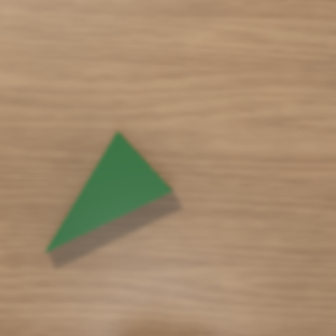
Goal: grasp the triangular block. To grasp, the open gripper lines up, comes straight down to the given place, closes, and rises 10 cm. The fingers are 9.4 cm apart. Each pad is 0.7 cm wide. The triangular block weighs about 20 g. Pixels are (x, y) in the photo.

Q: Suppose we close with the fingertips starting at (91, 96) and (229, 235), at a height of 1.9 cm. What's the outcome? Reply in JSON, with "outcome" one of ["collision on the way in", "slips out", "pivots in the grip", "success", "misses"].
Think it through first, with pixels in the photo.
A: Way in: clear.
Between the pads: nothing. They close 0.2 cm short of it.
Answer: {"outcome": "misses"}
